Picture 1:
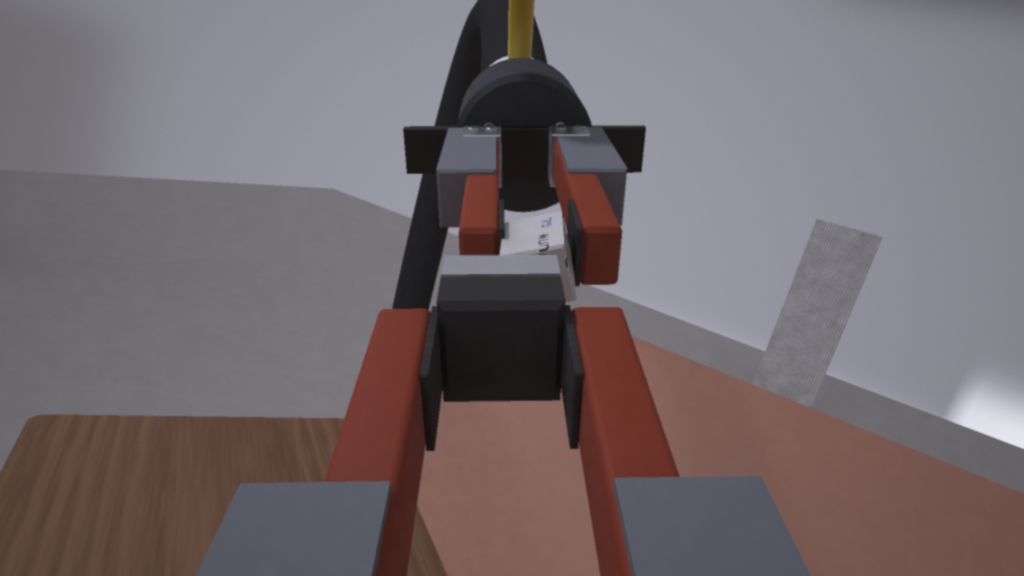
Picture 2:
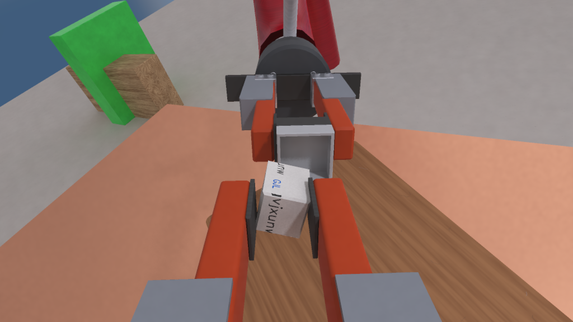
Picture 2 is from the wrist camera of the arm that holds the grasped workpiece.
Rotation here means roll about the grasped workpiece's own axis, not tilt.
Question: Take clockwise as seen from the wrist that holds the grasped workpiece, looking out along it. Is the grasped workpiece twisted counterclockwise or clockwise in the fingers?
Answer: Clockwise

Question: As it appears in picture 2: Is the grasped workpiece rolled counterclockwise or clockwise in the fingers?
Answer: Clockwise

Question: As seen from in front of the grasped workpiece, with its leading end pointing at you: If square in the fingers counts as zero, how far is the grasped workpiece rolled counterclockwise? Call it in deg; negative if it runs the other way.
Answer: 14
